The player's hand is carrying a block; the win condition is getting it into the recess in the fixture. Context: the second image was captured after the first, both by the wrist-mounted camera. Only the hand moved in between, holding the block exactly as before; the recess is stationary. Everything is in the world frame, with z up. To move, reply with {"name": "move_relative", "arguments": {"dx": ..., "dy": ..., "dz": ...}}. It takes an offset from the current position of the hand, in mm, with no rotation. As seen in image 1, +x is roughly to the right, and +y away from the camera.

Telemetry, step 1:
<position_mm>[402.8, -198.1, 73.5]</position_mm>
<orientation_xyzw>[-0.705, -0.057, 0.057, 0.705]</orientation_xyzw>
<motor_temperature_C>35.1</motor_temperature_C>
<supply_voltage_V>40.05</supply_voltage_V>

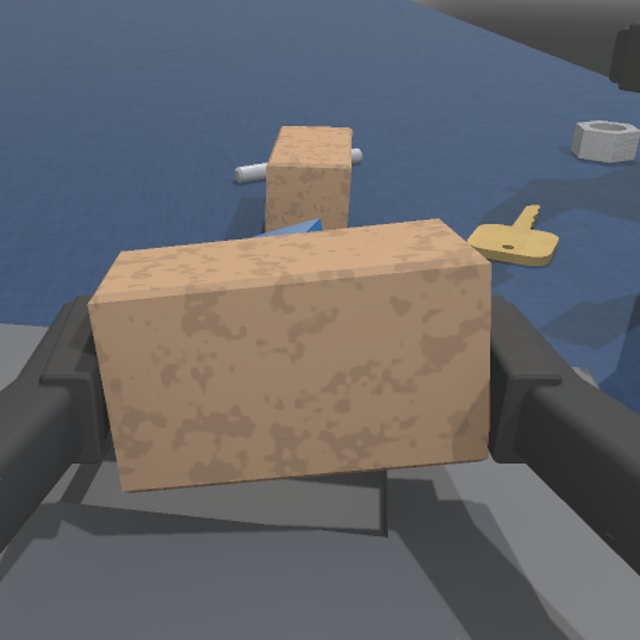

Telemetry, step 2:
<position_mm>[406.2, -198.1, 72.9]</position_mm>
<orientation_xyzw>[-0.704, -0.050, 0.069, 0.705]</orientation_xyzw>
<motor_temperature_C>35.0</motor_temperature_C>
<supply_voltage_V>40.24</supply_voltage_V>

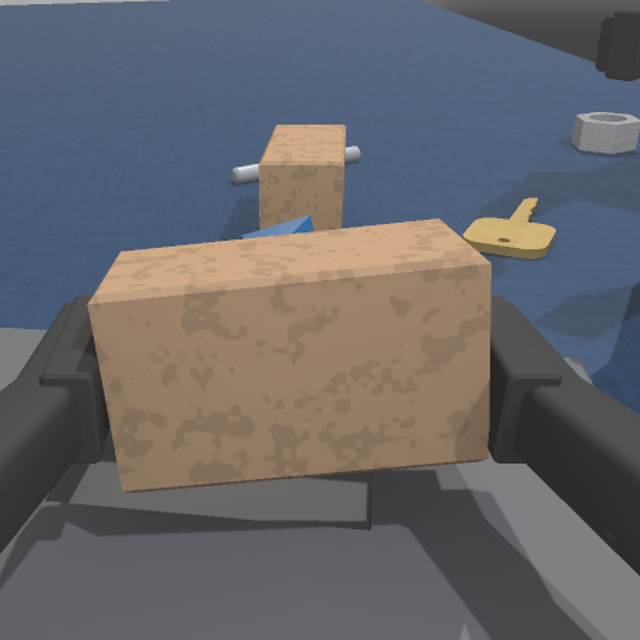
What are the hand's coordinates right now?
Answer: [406.2, -198.1, 72.9]
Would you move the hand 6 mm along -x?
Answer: {"name": "move_relative", "arguments": {"dx": -6.0, "dy": 0.0, "dz": 0.0}}
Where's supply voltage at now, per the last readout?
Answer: 40.24 V
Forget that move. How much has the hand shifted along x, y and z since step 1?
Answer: [3.4, 0.0, -0.6]
